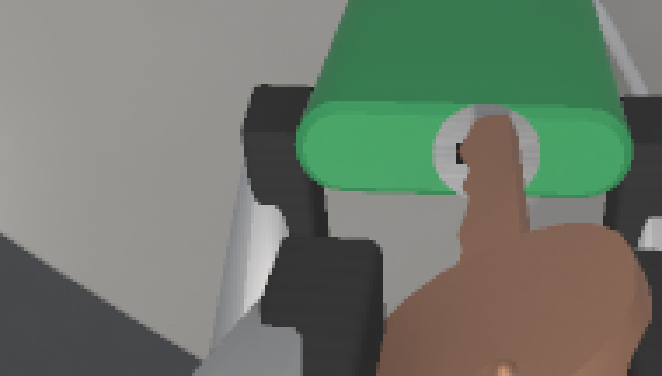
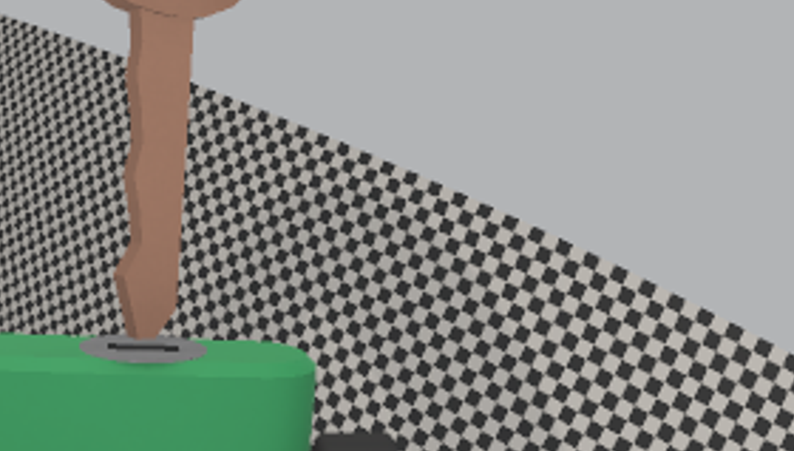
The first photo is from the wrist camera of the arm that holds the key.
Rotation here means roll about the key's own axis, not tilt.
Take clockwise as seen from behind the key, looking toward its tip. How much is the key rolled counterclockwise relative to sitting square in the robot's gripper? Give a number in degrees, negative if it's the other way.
29.1
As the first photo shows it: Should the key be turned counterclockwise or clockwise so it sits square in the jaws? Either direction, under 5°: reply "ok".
Clockwise
